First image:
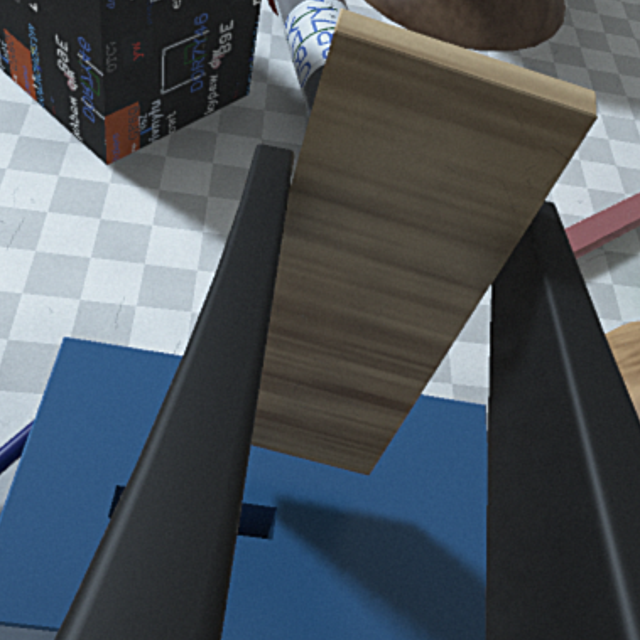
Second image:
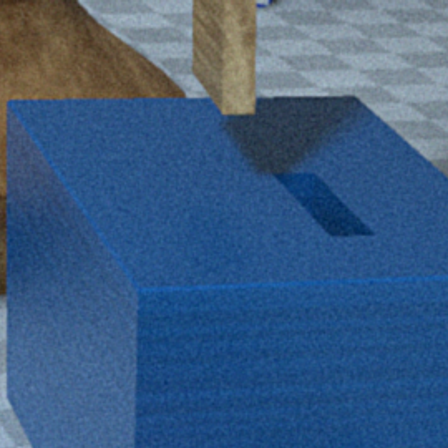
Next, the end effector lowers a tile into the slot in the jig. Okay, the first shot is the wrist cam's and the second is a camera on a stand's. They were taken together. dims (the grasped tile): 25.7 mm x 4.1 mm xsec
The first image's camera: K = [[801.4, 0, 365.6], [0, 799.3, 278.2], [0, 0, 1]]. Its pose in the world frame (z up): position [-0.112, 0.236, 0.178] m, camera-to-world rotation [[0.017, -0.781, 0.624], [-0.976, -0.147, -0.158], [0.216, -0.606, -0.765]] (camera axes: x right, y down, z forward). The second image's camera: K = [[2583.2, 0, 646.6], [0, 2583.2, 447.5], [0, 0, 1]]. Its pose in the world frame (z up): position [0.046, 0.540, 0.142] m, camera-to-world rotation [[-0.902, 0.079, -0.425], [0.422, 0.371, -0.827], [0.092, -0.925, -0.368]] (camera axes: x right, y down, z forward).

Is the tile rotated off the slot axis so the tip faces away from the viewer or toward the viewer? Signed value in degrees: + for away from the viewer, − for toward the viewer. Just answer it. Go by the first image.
-1
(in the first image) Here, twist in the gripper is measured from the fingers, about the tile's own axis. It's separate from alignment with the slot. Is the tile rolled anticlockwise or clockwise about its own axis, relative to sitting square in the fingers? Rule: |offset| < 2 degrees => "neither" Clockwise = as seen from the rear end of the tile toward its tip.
Clockwise
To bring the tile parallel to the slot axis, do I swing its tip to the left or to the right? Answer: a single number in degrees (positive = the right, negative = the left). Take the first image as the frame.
3
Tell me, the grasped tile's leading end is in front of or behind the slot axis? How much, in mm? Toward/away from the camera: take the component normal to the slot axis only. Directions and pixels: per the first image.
Behind, 11 mm
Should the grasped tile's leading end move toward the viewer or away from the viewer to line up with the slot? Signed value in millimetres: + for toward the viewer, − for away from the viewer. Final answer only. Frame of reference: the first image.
11
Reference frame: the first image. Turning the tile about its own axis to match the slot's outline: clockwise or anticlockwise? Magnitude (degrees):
Anticlockwise, 5 degrees
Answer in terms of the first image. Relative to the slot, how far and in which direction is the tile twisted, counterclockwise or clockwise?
It's twisted 5° clockwise.
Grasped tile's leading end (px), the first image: (297, 446)
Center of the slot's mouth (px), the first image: (194, 512)
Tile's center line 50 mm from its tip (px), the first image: (379, 263)
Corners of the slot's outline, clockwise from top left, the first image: (116, 485), (277, 507), (273, 540), (107, 517)
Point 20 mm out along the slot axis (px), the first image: (201, 461)
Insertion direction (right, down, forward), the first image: [-0.22, 0.61, 0.77]
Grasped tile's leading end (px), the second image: (222, 94)
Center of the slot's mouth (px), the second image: (322, 203)
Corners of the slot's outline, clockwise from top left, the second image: (271, 173), (313, 172), (375, 235), (330, 236)
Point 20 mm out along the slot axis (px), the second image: (329, 50)
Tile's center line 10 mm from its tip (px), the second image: (223, 17)
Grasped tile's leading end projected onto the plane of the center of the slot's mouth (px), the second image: (219, 172)
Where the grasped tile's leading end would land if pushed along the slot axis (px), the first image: (288, 472)
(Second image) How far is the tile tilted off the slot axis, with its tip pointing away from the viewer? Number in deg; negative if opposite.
-3
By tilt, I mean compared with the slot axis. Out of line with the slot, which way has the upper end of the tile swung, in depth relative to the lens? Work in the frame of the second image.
Away from the lens
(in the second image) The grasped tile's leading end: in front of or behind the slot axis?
Behind
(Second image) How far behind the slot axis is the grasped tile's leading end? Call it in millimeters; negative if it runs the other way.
12
